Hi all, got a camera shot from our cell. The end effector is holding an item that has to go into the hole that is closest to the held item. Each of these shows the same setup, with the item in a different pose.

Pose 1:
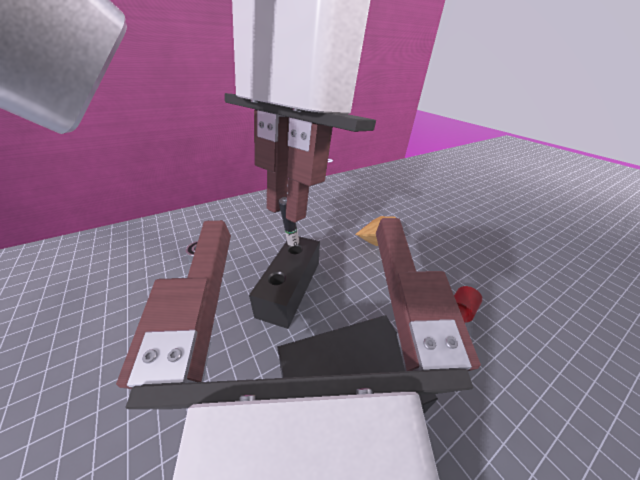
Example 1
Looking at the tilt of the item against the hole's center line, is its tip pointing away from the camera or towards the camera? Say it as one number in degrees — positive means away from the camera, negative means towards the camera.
3

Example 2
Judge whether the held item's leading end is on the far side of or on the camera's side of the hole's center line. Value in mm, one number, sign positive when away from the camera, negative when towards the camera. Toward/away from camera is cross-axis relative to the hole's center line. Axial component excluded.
-1

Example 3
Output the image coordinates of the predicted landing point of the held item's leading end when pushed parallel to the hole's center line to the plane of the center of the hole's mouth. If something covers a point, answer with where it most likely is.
[293, 250]

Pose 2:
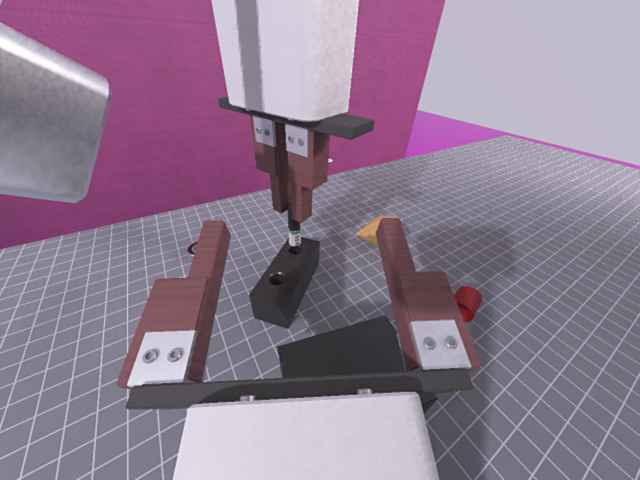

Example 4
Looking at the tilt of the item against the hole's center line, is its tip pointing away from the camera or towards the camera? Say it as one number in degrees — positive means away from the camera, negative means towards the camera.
0

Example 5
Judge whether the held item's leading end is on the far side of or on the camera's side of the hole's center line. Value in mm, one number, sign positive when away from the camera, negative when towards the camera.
0

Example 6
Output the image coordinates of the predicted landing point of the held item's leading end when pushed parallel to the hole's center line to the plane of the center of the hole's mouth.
[295, 249]

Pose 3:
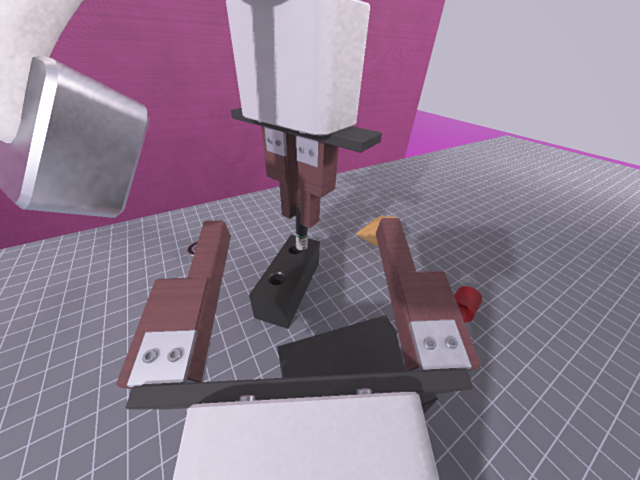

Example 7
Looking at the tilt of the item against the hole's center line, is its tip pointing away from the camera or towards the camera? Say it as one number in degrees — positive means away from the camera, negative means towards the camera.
0

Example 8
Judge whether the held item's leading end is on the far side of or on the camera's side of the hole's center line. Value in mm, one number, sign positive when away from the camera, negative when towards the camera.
3

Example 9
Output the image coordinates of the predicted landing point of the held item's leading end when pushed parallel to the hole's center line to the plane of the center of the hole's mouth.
[301, 246]
